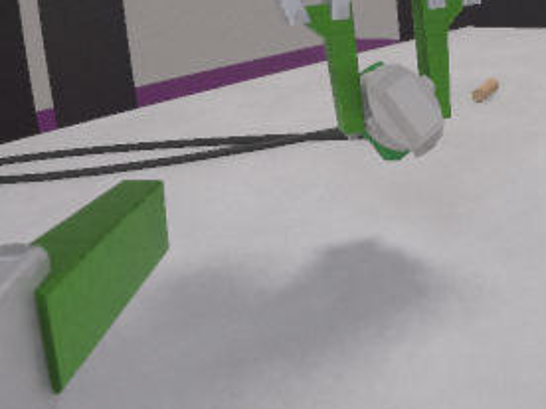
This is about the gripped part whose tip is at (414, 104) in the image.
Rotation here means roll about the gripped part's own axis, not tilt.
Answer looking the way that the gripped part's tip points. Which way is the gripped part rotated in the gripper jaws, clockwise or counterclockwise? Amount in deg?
clockwise, 29°
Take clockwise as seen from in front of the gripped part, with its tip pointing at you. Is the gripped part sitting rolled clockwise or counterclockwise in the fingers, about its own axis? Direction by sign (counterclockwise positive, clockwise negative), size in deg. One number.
29
